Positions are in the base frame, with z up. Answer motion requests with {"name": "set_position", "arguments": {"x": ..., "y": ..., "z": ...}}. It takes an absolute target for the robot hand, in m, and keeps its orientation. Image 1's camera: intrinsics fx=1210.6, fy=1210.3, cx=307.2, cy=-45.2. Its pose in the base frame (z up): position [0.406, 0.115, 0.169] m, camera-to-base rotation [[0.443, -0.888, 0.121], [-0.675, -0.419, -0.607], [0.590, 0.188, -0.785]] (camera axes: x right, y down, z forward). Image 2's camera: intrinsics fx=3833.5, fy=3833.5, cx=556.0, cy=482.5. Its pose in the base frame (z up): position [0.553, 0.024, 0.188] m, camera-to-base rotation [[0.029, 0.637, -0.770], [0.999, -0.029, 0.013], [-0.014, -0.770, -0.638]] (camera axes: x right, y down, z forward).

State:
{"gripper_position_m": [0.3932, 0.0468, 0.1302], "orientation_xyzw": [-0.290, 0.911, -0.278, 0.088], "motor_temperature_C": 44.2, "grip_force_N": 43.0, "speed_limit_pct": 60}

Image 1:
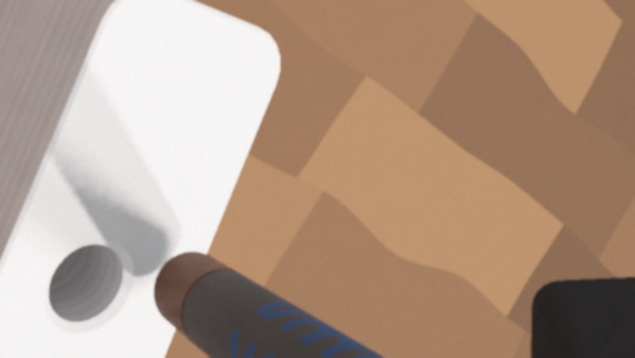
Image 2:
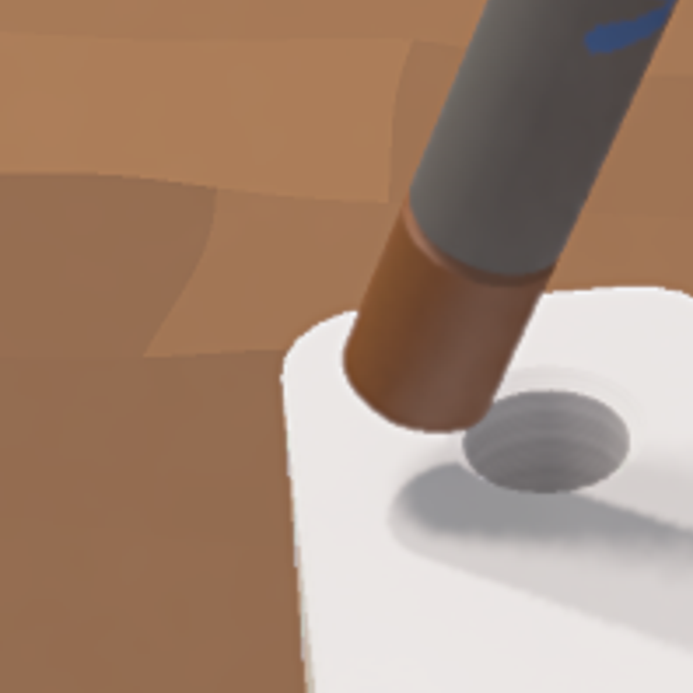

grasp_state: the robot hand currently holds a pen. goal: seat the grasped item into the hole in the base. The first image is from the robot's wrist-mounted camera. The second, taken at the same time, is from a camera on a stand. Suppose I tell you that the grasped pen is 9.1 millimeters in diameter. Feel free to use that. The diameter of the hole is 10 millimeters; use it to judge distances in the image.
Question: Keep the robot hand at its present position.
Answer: {"name": "set_position", "arguments": {"x": 0.3932, "y": 0.0468, "z": 0.1302}}

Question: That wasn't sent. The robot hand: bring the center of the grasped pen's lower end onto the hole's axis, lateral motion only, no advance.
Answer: {"name": "set_position", "arguments": {"x": 0.3880, "y": 0.0544, "z": 0.1302}}
